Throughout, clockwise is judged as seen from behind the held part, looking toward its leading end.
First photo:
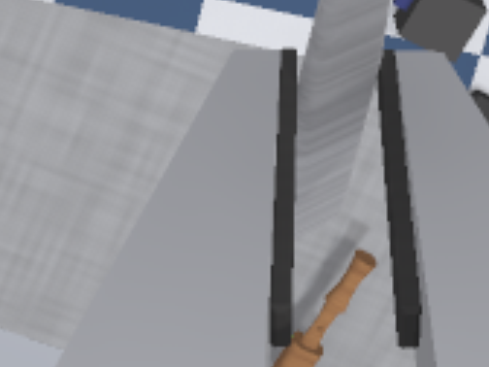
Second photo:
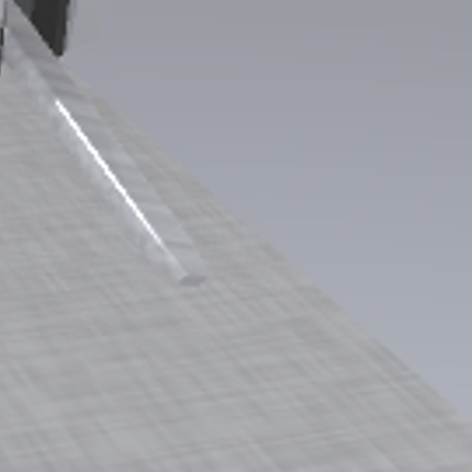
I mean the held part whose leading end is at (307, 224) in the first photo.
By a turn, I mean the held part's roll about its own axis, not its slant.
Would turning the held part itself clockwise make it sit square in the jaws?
Yes
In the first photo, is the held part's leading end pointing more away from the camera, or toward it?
Away
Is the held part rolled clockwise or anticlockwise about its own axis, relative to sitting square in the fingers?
Anticlockwise
